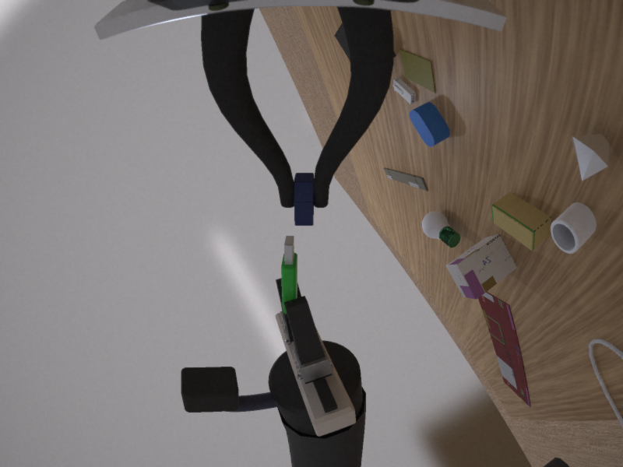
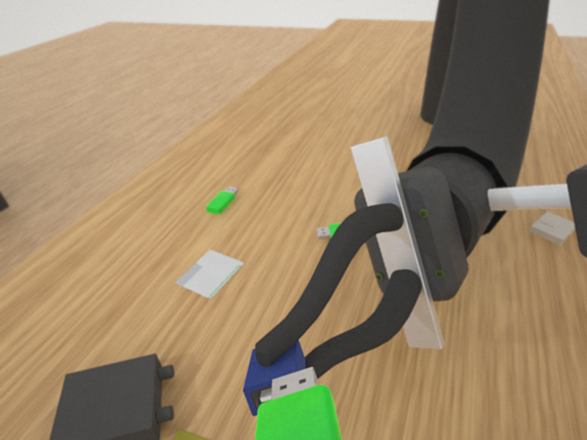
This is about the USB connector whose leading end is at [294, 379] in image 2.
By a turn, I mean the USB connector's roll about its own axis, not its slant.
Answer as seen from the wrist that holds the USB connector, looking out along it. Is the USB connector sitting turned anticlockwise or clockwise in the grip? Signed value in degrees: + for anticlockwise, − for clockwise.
18

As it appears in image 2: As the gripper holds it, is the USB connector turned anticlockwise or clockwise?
anticlockwise
